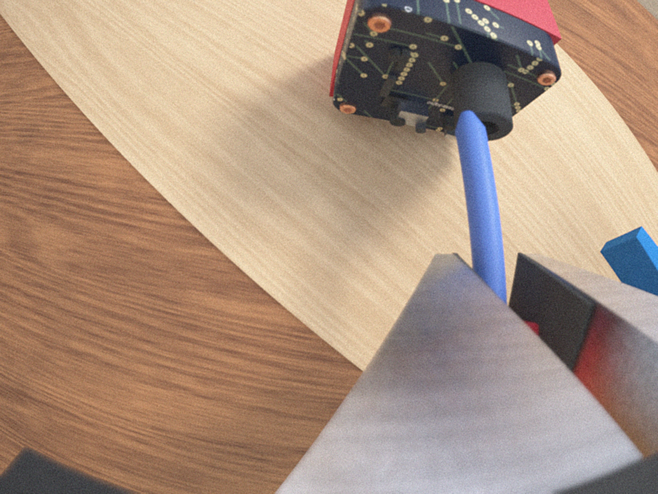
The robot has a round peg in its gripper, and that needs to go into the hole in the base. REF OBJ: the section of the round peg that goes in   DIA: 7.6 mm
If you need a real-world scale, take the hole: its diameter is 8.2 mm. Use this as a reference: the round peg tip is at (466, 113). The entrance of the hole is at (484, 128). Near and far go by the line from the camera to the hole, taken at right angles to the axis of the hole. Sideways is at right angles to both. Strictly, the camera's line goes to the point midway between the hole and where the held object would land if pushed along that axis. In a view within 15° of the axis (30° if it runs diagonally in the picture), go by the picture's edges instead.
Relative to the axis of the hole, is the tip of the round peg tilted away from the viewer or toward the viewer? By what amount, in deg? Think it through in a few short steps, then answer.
Tip at (466, 113)
30 mm back along its center line: (485, 235)
If it were straight, that would be at (470, 233)
The difference has a component of 2.6 px away from the viewer
At about 0.9 px/mm, that's 2.6 / 0.9 = 2.9 mm
Its tail end leans asin(2.9 / 30) = 6° that way, so its tip points toward the viewer
Answer: 6° toward
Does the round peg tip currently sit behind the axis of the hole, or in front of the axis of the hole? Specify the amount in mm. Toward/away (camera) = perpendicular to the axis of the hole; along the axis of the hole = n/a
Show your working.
Tip at (466, 113), hole at (484, 128)
Gap along the axis ≈ 0.4 mm
Pushed straight in, it lands at (466, 112)
Its miss has a component of 16.6 px toward the viewer
Scale that way ≈ 1.93 px/mm
Offset = 16.6 / 1.93 = 8.6 mm
Answer: 8.6 mm in front
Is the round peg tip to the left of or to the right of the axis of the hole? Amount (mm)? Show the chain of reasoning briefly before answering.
Tip at (466, 113), hole at (484, 128)
Gap along the axis ≈ 0.4 mm
Pushed straight in, it lands at (466, 112)
Its miss has a component of 16.1 px to the left
Scale that way ≈ 3.79 px/mm
Offset = 16.1 / 3.79 = 4.2 mm
Answer: 4.2 mm left
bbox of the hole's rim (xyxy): [469, 121, 498, 135]
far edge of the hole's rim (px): (484, 135)
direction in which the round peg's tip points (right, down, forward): [-0.05, -0.99, 0.10]
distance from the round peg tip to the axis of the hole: 9.6 mm
